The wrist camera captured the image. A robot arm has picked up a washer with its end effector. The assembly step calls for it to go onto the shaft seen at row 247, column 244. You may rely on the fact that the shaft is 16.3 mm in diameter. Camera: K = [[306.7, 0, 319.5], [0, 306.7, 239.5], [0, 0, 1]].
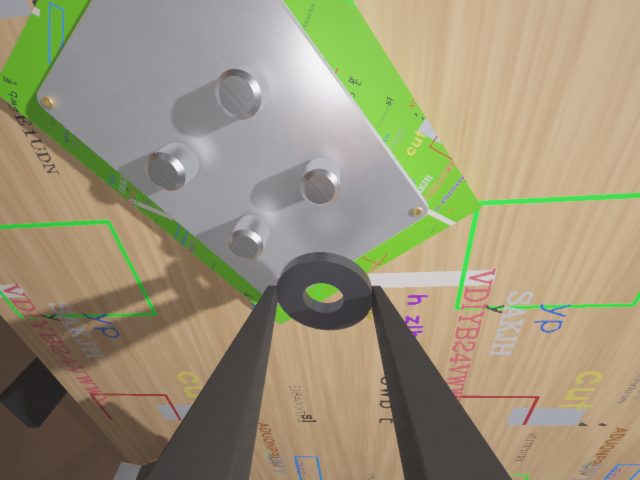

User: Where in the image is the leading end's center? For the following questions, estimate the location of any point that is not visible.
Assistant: (324, 288)
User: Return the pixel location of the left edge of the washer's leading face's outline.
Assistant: (279, 276)
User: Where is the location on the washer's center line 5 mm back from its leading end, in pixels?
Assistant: (323, 296)
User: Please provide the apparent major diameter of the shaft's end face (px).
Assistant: 28 px
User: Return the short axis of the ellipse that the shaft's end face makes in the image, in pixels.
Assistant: 22 px
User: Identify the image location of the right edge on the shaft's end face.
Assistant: (258, 250)
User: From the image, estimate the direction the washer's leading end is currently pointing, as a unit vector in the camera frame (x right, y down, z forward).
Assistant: [0.13, -0.57, 0.81]
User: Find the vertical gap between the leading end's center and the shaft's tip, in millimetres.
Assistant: 11 mm
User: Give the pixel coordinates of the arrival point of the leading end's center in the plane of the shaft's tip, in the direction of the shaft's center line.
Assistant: (325, 273)
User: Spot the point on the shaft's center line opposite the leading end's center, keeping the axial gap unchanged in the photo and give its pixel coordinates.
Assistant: (237, 261)
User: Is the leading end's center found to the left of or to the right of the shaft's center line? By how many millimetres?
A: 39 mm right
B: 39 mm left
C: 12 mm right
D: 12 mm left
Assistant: A
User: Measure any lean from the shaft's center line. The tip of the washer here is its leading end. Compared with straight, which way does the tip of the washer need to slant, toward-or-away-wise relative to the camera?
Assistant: Away from the camera
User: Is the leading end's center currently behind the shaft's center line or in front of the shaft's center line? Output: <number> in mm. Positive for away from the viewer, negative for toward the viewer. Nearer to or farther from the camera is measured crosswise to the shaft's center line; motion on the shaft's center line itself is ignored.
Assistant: +3
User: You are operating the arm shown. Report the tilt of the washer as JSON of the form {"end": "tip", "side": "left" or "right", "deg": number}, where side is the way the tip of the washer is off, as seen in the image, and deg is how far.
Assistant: {"end": "tip", "side": "right", "deg": 3}
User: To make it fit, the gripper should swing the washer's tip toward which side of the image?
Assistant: Left
